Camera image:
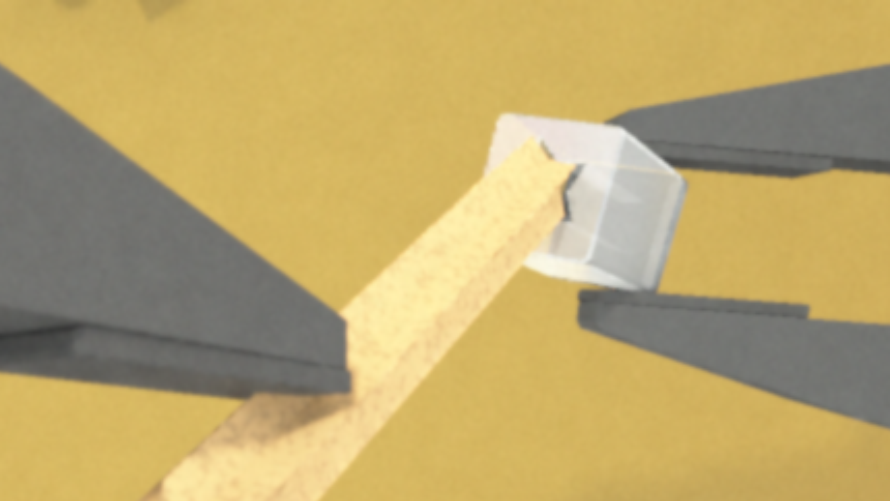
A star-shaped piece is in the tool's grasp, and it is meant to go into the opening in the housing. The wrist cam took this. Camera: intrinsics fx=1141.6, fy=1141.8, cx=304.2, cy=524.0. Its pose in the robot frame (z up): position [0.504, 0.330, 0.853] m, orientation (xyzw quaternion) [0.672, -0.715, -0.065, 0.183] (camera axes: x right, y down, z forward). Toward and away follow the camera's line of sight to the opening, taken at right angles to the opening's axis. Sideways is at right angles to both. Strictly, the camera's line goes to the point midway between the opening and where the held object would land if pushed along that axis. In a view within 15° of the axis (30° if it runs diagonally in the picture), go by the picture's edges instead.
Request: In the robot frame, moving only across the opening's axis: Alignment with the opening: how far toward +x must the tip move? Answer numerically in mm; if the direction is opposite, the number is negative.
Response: +0.4
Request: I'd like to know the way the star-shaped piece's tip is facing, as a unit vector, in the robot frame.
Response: [0.26, -0.62, -0.74]
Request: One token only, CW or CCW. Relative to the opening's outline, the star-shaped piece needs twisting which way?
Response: CCW
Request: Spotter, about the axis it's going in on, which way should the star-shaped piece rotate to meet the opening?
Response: Counterclockwise
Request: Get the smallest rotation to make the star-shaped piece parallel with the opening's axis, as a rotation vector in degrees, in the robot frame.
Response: [-5, 23, -21]
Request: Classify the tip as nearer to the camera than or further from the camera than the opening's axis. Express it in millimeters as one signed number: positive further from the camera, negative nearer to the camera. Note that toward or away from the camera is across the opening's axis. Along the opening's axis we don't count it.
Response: -2.1
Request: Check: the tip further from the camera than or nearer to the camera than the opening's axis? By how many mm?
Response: Nearer, 2.1 mm
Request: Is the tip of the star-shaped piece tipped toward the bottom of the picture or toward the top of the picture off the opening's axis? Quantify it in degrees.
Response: Up, 26°
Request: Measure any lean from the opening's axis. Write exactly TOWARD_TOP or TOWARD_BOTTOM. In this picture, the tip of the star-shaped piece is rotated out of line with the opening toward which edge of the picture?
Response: TOWARD_TOP
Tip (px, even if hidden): (536, 179)
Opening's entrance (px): (542, 186)
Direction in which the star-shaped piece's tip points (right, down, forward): [0.47, -0.55, 0.69]
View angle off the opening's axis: 27°
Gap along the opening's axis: 6.7 mm
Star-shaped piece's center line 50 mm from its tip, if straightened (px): (339, 63)
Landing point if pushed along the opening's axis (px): (555, 190)
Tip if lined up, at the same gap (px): (523, 175)
